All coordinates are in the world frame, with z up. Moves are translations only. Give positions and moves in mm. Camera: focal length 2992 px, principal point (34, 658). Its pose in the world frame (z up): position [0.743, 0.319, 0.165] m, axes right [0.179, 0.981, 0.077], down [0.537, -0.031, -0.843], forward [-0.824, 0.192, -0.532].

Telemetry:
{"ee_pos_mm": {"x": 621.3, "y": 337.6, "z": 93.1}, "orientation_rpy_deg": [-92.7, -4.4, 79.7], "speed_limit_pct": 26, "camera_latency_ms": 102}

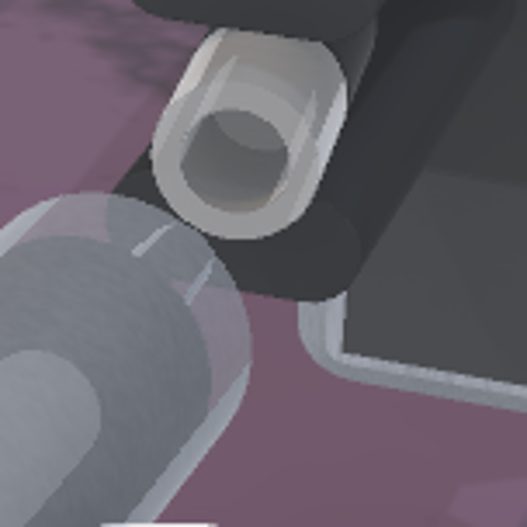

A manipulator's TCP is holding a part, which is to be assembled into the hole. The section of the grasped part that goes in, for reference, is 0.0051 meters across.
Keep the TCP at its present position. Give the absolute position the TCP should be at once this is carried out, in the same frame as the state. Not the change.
{"x": 621.3, "y": 337.6, "z": 93.1}

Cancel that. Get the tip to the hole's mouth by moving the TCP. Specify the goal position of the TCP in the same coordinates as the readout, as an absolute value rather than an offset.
{"x": 605.4, "y": 344.9, "z": 92.2}
